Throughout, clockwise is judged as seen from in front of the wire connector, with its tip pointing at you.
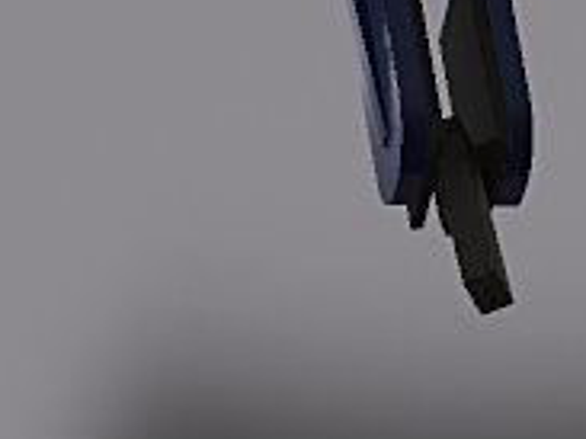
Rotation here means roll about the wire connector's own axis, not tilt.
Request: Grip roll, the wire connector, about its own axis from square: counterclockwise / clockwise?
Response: counterclockwise
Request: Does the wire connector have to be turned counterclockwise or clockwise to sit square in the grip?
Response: clockwise
